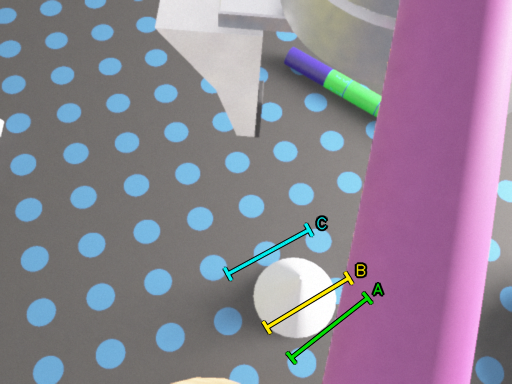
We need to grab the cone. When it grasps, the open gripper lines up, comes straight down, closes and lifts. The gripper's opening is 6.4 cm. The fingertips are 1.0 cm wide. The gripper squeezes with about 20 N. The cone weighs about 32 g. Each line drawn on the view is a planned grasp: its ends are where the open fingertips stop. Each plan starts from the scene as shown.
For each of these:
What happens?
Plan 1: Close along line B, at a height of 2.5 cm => It slips out as the fingers close.
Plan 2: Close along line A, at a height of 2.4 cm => The fingers miss it, and close on air.
